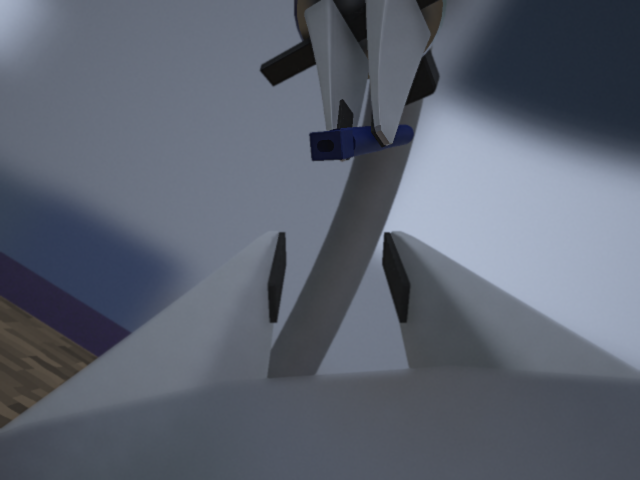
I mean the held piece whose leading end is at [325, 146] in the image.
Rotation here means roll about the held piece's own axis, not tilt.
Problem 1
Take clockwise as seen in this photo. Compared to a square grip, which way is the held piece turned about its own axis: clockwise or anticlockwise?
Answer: Clockwise
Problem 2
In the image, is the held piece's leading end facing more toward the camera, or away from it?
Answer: Toward
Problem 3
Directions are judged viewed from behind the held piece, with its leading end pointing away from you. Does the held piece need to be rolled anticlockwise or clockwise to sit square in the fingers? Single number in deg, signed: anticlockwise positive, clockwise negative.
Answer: -16
